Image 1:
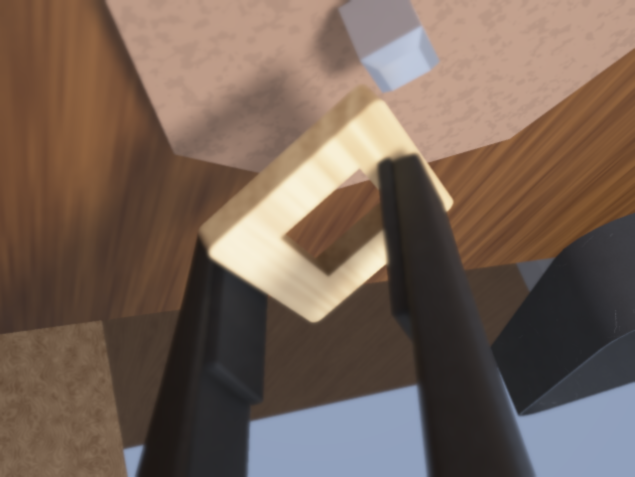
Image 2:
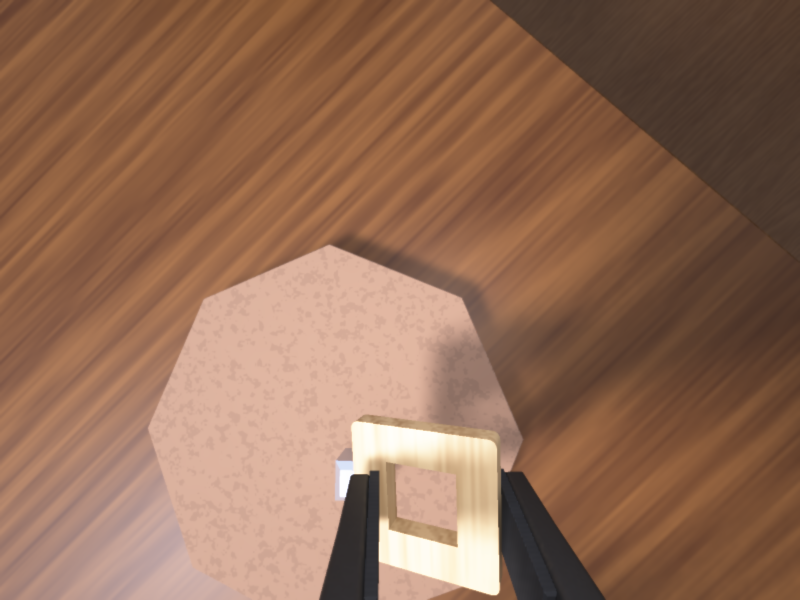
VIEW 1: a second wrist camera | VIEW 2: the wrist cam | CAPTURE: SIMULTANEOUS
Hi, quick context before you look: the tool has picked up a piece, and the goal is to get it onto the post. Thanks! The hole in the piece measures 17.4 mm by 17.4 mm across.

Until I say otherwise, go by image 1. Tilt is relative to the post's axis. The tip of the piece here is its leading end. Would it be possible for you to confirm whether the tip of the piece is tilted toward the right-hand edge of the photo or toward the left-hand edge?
It is tilted toward the left-hand edge.
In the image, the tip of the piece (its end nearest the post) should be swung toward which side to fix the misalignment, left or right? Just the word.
right
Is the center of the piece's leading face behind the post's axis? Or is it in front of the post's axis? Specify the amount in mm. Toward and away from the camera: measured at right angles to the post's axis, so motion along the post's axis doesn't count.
behind, 8.5 mm
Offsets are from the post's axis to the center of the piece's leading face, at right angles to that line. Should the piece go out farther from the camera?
No
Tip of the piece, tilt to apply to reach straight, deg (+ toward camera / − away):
12°
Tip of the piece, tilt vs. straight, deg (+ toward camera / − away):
-12°
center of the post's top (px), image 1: [405, 69]
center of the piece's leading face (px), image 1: [328, 207]
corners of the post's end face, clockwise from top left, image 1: [378, 69], [418, 47], [430, 70], [392, 90]
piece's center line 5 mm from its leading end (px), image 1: [342, 225]
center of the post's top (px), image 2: [352, 483]
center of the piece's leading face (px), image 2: [427, 491]
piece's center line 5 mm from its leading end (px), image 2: [421, 502]
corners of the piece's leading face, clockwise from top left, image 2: [361, 413], [500, 431], [502, 579], [367, 541]
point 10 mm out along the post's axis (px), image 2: [344, 499]
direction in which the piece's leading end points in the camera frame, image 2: [0.39, -0.09, 0.92]
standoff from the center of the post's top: 14.6 mm
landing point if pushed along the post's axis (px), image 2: [429, 469]
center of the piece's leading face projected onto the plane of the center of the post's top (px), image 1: [305, 141]
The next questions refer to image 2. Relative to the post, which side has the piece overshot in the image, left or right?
Right
